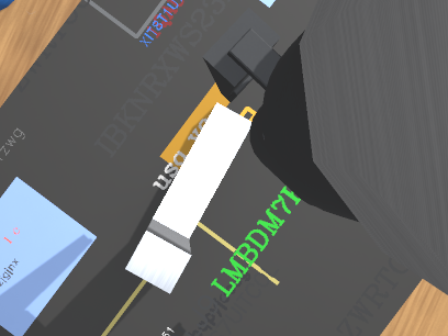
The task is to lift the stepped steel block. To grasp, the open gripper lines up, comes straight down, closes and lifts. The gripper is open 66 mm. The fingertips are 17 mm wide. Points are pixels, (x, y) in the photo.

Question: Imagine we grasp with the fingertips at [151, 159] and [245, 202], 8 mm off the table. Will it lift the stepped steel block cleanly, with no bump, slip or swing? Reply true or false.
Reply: true
